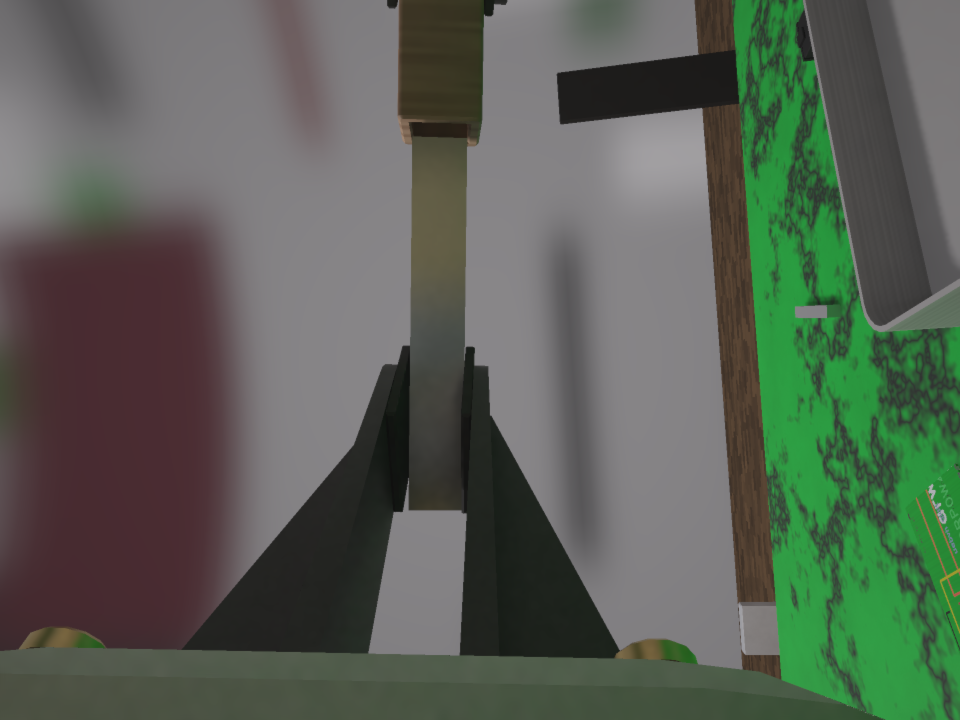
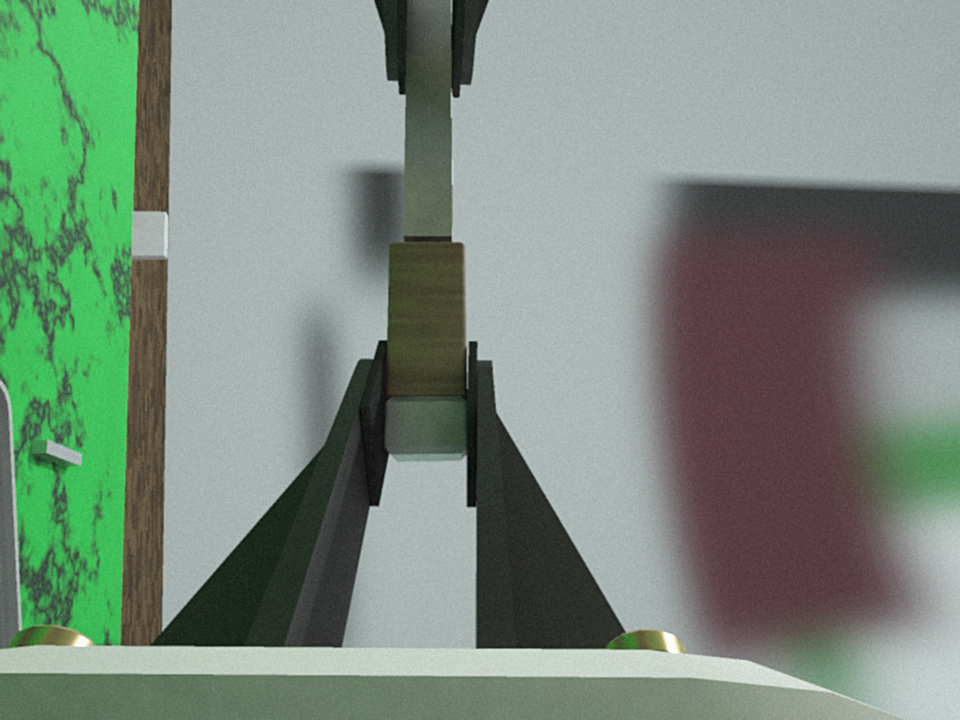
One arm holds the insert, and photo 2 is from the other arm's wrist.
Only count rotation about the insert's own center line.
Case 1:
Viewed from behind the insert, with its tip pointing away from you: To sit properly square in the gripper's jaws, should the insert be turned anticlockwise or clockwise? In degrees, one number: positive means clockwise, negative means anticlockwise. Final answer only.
-3.6
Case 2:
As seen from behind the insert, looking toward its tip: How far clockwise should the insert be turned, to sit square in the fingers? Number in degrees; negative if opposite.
-3.6
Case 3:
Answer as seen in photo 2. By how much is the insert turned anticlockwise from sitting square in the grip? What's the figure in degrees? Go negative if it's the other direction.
3.6
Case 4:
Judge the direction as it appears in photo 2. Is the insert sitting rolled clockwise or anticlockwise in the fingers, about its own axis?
anticlockwise
